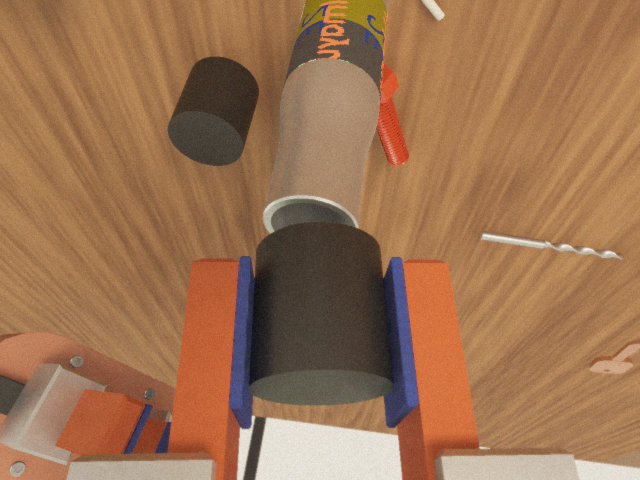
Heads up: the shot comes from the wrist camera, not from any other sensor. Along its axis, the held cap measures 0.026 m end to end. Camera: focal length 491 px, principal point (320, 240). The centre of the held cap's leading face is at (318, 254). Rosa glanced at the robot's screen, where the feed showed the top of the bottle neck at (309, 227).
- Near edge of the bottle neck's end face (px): (314, 198)
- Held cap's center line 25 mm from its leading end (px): (321, 385)
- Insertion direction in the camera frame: [0.13, -0.83, 0.54]
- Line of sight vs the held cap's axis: 61°
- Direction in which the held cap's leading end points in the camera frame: [-0.02, -0.86, 0.51]
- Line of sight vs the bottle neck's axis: 56°
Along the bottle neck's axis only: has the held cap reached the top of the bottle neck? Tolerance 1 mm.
No
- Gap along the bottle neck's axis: 6.7 mm
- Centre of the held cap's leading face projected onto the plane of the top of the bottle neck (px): (322, 226)
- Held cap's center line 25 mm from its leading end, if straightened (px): (298, 382)
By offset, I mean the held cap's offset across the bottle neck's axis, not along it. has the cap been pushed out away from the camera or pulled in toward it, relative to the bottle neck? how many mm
pulled in toward the camera, 1.2 mm
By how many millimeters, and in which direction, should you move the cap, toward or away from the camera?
1.2 mm away from the camera
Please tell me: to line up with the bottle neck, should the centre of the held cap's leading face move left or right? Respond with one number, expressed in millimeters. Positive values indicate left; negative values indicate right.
2.5
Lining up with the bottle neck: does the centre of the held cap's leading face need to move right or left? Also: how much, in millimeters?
Left, 2.5 mm
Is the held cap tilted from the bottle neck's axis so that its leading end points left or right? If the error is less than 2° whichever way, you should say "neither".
Left
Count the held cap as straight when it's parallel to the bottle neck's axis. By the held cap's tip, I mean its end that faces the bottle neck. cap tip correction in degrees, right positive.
9
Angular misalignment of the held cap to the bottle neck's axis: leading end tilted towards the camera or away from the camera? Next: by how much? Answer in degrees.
Towards, 2°
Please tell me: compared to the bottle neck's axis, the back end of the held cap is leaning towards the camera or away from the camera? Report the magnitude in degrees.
Away, 2°
